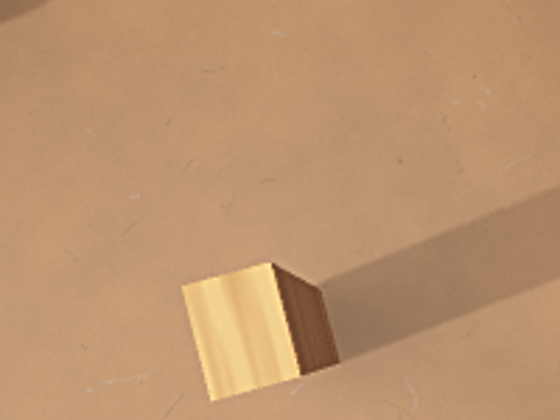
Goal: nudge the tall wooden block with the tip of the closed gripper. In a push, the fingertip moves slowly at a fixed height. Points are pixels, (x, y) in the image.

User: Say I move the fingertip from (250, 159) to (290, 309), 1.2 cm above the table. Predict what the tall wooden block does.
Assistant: It slides along with almost no turn.

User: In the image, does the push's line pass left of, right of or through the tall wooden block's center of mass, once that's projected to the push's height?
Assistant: Through it

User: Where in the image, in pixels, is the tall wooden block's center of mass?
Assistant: (278, 333)
